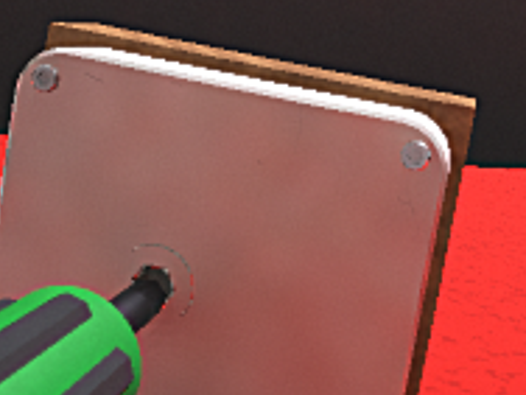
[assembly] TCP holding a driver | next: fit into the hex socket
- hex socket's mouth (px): (152, 285)
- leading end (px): (149, 295)
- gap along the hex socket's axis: 1.6 mm
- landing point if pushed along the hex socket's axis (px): (151, 293)
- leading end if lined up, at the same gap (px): (150, 287)

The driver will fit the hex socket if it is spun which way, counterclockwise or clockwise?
clockwise

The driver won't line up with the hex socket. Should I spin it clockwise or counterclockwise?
Spin it 12° clockwise.

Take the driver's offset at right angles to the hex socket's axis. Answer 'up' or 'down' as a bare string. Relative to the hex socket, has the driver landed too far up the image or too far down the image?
down

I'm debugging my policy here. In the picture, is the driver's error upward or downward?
Downward
